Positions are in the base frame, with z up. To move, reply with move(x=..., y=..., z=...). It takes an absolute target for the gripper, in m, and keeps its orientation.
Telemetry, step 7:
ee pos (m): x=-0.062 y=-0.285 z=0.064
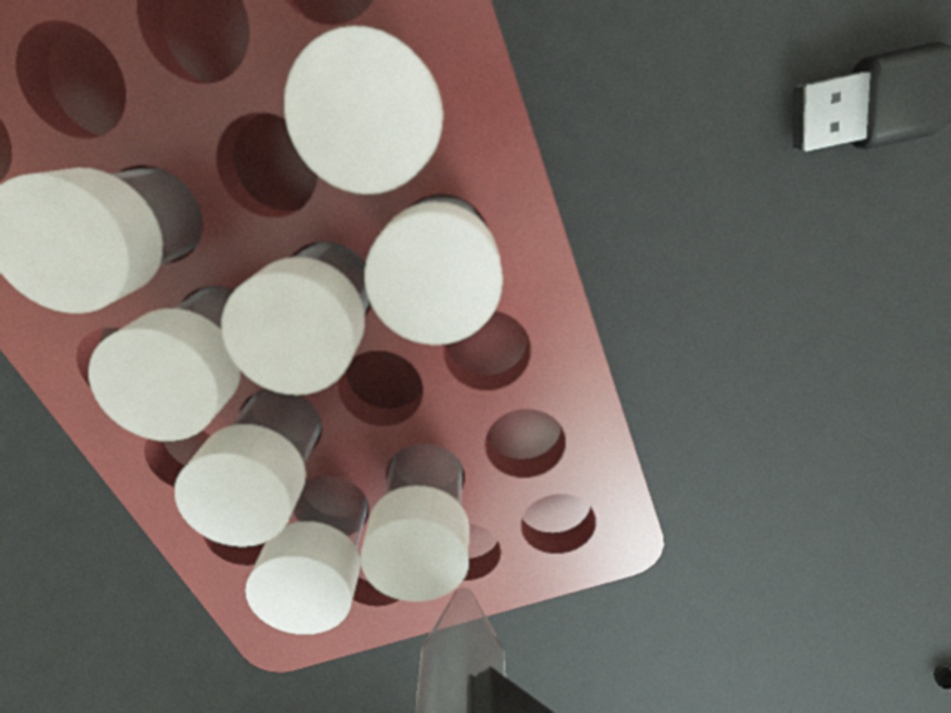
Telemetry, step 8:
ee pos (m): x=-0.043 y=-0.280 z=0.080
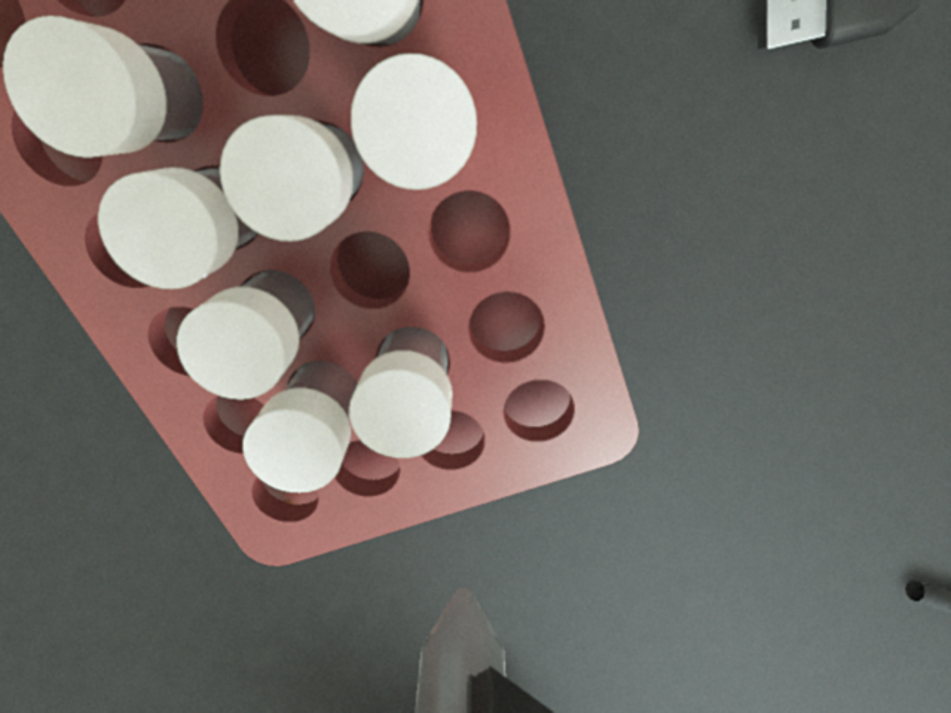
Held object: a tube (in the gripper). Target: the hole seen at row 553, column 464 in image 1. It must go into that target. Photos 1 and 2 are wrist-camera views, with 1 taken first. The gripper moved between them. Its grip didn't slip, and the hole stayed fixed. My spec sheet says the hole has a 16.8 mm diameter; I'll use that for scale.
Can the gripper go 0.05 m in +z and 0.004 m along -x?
move(x=-0.047, y=-0.280, z=0.130)
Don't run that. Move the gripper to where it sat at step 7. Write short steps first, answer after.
Now at x=-0.043 y=-0.280 z=0.080
Move by x=-0.019 y=-0.005 z=-0.016
x: -0.043 - 0.019 = -0.062
y: -0.280 - 0.005 = -0.285
z: 0.080 - 0.016 = 0.064
Final answer: move(x=-0.062, y=-0.285, z=0.064)
